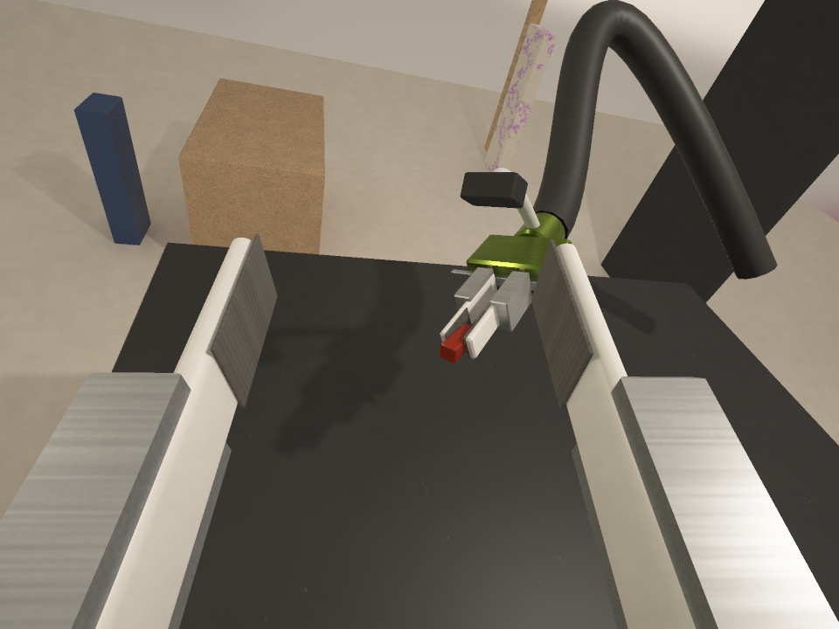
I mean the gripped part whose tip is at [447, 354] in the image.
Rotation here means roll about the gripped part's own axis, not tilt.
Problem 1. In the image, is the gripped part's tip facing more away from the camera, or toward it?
Toward
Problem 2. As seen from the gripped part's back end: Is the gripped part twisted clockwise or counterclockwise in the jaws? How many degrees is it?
Counterclockwise, 12.4°
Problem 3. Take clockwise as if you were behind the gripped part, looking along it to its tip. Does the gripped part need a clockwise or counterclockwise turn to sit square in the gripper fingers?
Clockwise
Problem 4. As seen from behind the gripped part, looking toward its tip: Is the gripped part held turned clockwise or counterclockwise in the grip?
Counterclockwise
